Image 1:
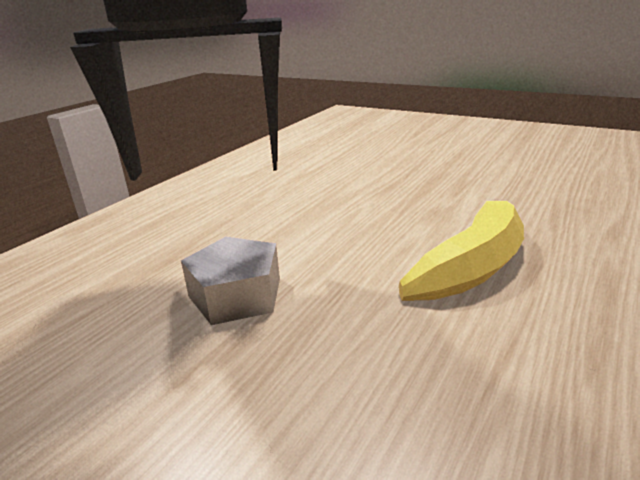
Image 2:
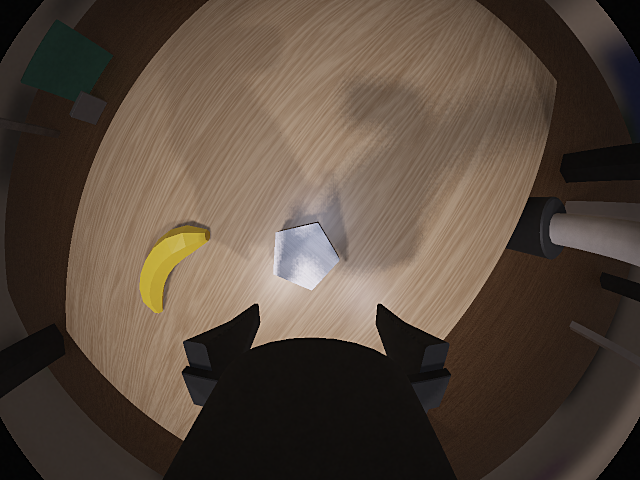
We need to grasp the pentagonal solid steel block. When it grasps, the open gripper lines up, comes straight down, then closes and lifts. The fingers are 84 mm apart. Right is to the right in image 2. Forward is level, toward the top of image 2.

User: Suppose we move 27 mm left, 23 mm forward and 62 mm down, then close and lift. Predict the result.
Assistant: A finger hits the pentagonal solid steel block on the way in.

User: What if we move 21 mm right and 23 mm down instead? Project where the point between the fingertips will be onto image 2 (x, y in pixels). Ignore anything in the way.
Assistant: [344, 302]

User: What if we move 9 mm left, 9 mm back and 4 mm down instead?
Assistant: [306, 324]
